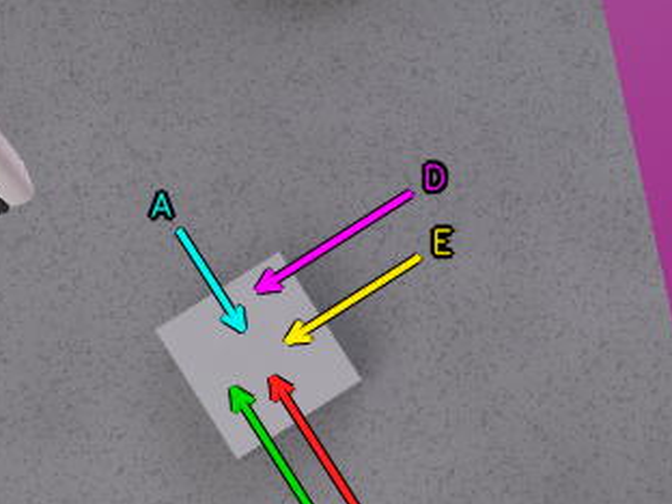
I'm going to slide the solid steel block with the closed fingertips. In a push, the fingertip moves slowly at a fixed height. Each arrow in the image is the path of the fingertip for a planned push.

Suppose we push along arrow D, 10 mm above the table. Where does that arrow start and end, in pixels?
From (409, 193) to (259, 288)

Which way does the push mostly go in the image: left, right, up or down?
left

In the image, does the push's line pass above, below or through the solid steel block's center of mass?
Above it

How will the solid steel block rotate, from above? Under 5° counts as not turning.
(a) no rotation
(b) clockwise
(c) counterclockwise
c
